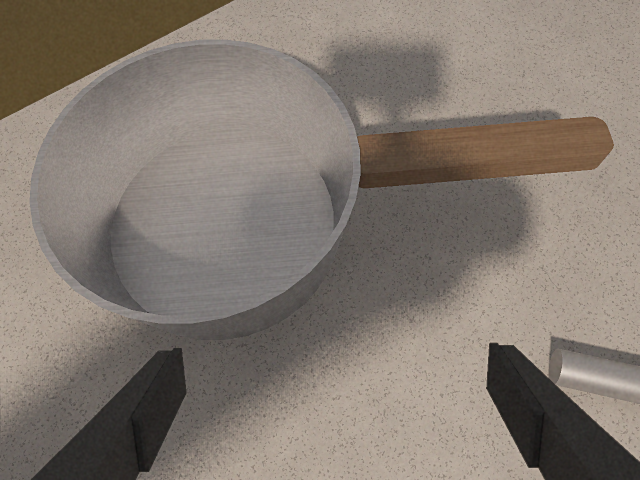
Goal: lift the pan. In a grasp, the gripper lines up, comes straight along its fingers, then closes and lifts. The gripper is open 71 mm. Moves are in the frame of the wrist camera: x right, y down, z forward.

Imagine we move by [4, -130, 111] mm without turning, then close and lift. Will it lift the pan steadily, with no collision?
No

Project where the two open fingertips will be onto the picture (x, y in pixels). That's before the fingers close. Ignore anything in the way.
[256, 18] and [415, 13]
